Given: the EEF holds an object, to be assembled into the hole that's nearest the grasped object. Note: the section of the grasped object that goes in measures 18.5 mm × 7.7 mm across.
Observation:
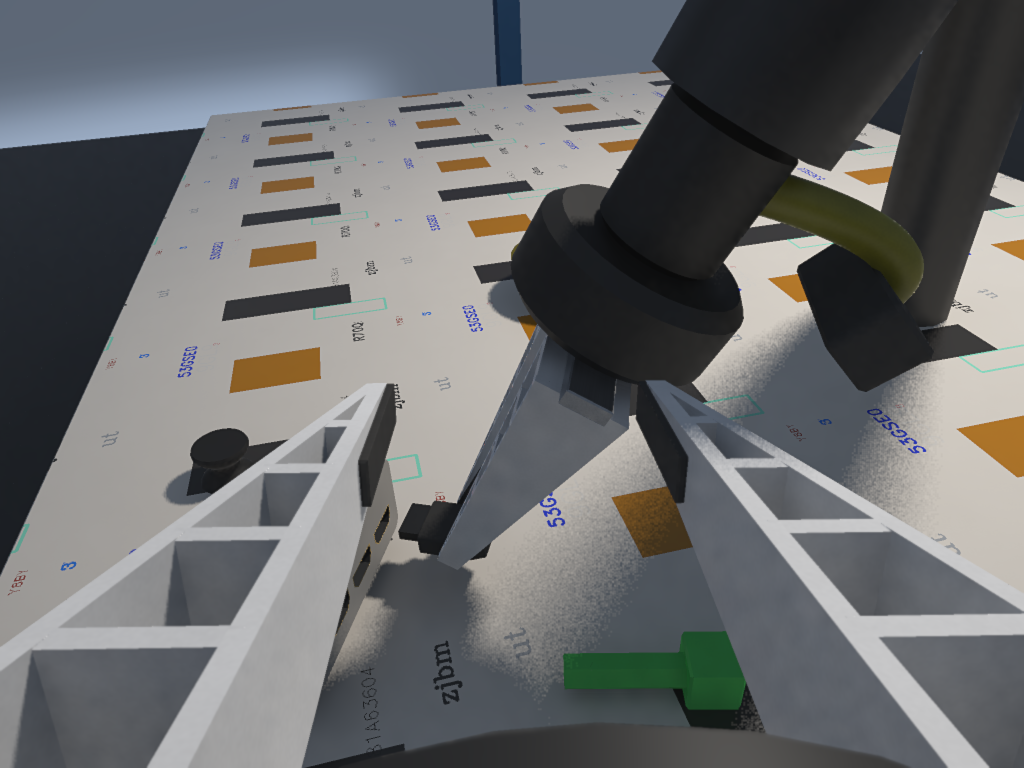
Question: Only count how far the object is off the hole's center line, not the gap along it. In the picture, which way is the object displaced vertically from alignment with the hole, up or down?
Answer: Up
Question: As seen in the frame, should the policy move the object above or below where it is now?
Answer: Below
